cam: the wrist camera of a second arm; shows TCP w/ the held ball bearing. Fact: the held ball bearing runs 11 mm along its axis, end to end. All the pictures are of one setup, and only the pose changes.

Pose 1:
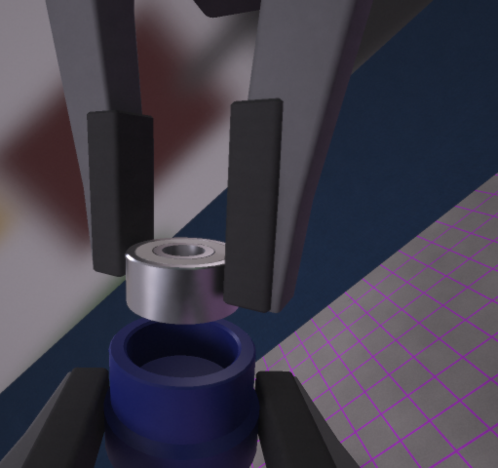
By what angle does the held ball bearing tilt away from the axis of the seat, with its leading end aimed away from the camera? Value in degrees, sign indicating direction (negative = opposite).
0

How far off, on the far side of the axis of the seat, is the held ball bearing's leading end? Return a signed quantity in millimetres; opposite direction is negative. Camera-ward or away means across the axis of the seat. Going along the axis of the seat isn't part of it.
0.0
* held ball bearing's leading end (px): (183, 298)
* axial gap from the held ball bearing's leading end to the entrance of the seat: 10.2 mm

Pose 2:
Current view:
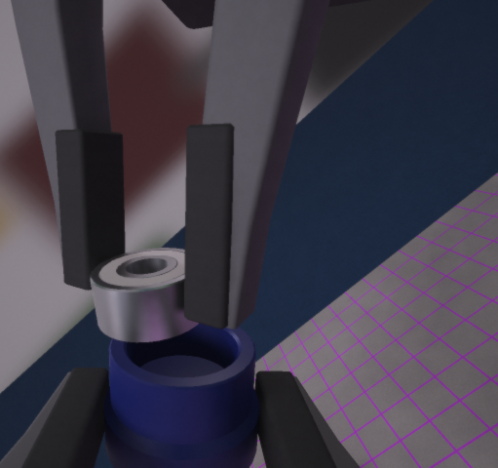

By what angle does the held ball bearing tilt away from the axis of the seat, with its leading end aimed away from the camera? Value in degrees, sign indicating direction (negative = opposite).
+3

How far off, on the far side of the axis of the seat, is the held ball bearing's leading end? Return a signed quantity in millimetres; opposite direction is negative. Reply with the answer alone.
+1.5
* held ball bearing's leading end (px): (153, 311)
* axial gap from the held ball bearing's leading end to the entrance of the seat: 6.6 mm

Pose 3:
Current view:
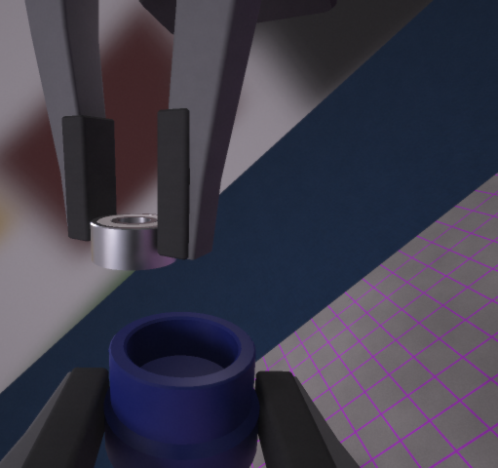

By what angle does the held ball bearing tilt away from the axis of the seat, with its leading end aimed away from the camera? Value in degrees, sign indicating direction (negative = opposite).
0

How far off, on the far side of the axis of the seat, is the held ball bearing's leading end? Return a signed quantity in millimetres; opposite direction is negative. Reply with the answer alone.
+26.4
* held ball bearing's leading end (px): (135, 257)
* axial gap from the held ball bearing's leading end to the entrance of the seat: 11.7 mm

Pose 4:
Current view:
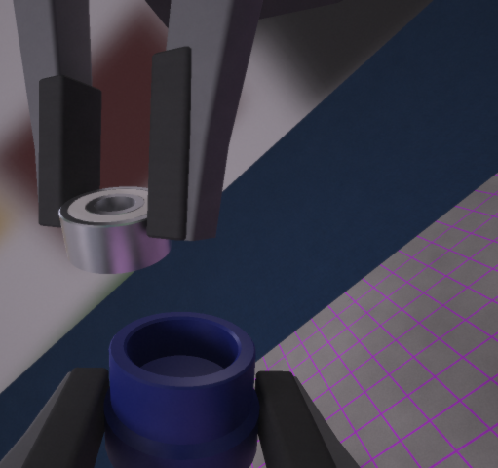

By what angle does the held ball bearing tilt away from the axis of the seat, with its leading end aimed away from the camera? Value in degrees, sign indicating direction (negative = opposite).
+13

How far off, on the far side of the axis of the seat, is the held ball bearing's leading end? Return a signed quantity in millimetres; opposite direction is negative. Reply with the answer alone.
+9.9
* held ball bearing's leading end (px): (120, 246)
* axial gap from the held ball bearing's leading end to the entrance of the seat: 19.2 mm
